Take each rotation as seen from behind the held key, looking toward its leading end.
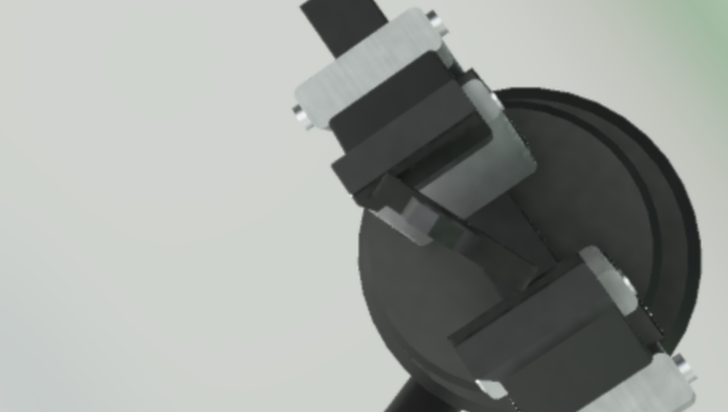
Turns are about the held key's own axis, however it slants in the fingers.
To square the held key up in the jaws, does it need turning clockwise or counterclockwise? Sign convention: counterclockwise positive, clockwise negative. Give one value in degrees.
23
